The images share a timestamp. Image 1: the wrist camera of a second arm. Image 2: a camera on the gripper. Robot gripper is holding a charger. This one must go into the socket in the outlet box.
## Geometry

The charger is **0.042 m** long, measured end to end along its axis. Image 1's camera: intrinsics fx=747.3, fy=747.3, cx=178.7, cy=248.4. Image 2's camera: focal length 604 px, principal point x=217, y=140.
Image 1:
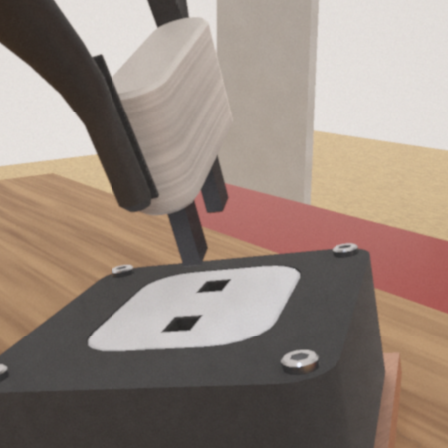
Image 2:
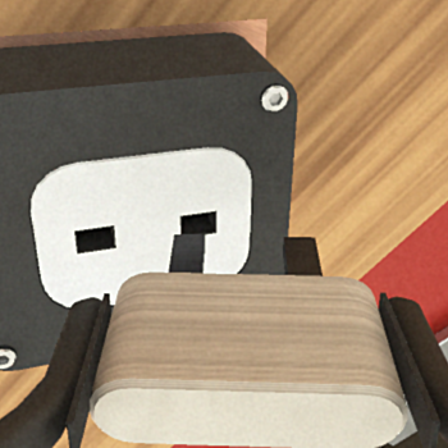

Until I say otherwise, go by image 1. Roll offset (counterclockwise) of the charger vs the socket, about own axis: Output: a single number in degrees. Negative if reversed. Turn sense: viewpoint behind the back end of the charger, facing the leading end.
0
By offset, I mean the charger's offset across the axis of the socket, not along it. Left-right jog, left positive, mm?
4.6 mm
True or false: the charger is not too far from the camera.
False
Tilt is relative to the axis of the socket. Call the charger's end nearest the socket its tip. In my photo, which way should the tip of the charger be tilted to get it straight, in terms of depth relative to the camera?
Toward the camera
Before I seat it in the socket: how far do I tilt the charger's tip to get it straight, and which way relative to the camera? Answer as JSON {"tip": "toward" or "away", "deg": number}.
{"tip": "toward", "deg": 16}
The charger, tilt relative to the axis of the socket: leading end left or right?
Right
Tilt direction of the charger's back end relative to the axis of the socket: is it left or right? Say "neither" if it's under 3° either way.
Left
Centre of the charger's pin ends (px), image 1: x=208, y=231
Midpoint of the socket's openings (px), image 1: x=199, y=303
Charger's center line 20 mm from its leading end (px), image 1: x=185, y=150
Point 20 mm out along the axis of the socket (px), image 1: x=181, y=207
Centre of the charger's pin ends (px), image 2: x=244, y=242
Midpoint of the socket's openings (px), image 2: x=148, y=232
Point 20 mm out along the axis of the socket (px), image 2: x=165, y=293
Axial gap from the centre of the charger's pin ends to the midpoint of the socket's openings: 10.5 mm
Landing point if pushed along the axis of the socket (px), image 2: x=229, y=214
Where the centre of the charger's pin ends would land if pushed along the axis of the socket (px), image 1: x=216, y=276
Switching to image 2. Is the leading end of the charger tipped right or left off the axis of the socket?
Right
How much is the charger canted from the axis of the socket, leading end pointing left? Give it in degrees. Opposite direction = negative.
-16
